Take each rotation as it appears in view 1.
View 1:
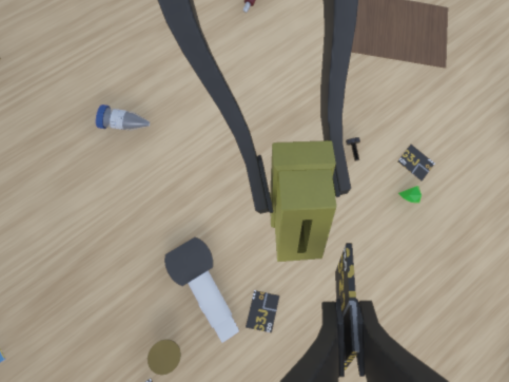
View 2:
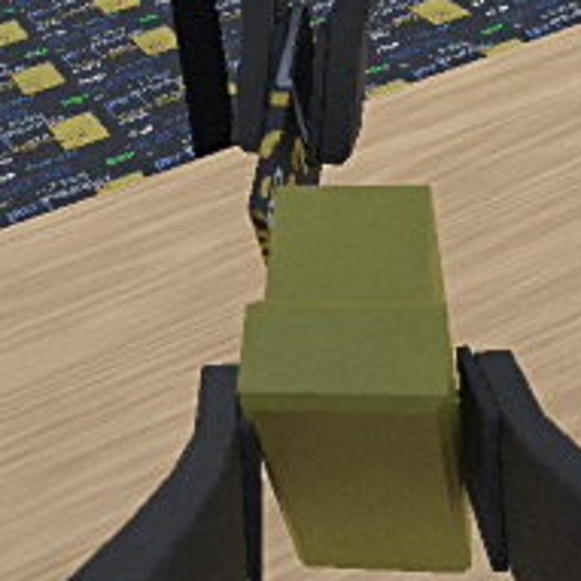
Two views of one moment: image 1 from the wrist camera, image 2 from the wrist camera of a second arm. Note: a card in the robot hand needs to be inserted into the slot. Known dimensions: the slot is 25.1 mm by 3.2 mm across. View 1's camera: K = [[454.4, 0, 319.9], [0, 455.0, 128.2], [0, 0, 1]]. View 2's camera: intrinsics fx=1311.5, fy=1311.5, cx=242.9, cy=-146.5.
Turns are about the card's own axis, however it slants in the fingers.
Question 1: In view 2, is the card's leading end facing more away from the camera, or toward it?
toward
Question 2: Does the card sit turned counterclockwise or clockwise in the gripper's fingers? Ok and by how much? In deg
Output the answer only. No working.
clockwise, 8 deg
